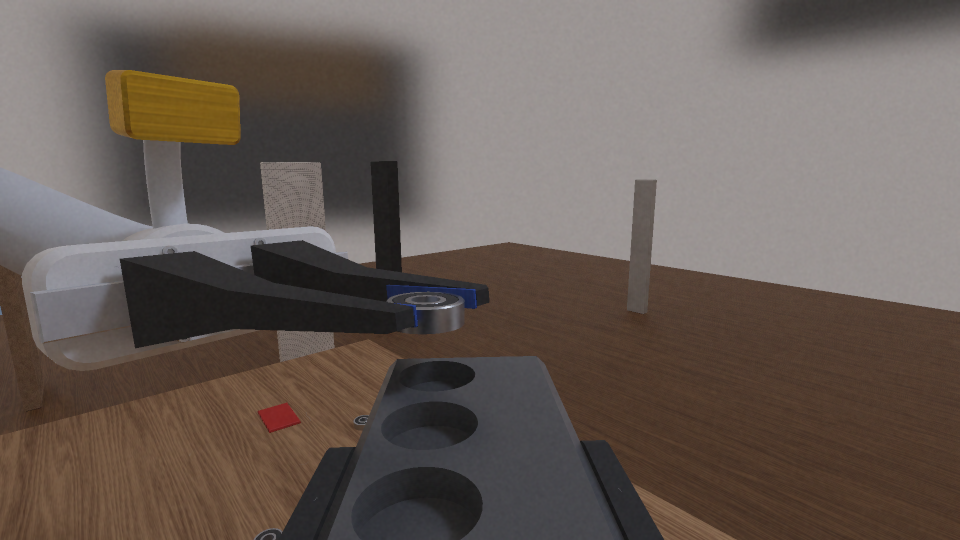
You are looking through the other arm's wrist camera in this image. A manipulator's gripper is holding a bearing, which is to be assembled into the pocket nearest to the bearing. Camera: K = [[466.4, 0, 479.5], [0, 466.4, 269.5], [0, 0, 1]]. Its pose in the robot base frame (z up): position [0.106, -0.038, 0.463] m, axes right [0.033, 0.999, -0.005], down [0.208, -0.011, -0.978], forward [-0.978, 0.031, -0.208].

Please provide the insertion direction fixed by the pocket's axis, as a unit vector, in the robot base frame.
[0.03, 0.00, -1.00]

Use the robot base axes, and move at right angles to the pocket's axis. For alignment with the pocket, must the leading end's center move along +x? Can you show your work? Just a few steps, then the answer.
Move right ≈ 2.4 mm, along [-0.08, 1.00, 0.00]
Move to the far side ≈ 2.6 mm, along [-1.00, -0.08, -0.03]
x: 2.4 × -0.08 + 2.6 × -1.0 = -2.8 mm
=> No

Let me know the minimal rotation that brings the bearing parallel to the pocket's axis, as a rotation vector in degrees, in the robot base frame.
[1, 1, 0]

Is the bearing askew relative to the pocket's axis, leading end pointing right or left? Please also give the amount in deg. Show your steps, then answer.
Leading end at [425, 323]
10 mm back along its center line: [425, 282]
If it were straight, that would be at [424, 282]
The difference has a component of 0.9 px right
At about 4.19 px/mm, that's 0.9 / 4.19 = 0.2 mm
Its tail end leans asin(0.2 / 10) = 1° that way, so its leading end points left
=> Left, 1 deg

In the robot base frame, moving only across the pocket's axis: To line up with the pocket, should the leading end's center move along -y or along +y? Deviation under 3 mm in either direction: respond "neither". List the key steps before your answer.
Move right ≈ 2.4 mm, along [-0.08, 1.00, 0.00]
Move to the far side ≈ 2.6 mm, along [-1.00, -0.08, -0.03]
y: 2.4 × 1.0 + 2.6 × -0.08 = 2.2 mm
=> neither

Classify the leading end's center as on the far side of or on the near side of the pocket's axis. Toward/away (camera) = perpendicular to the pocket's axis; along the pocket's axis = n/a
Near side

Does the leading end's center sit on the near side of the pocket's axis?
Yes

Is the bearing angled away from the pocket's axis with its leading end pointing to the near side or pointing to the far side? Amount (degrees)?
Near side, 1 deg

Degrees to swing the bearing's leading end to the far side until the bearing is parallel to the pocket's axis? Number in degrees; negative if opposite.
1
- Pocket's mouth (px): [437, 374]
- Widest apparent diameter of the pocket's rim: 77 px
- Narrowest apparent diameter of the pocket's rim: 30 px
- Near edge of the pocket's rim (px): [437, 391]
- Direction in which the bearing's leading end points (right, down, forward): [-0.01, 0.99, 0.16]
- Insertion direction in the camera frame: [0.01, 0.98, 0.18]
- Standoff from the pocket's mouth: 14.6 mm
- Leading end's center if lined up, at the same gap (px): [435, 319]
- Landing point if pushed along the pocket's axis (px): [427, 379]
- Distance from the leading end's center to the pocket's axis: 3.6 mm
